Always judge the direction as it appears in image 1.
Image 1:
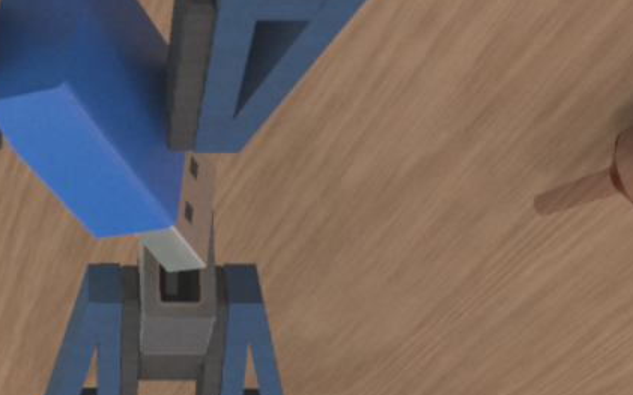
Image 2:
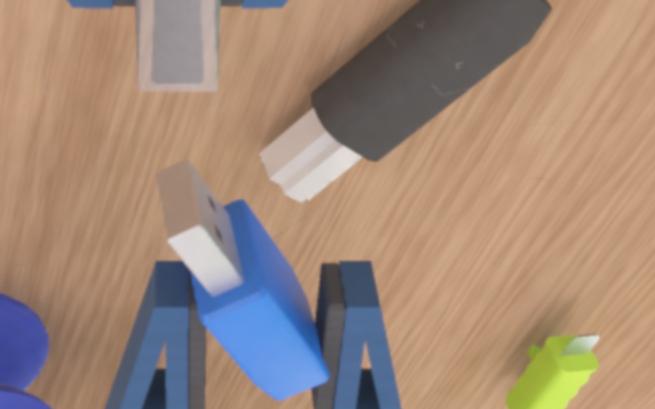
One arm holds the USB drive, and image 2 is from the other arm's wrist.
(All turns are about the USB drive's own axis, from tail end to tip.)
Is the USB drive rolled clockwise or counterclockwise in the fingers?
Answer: Clockwise
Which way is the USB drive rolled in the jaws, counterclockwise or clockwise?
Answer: Clockwise
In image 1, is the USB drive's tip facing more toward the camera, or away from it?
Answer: Away
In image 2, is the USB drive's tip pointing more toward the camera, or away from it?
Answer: Toward
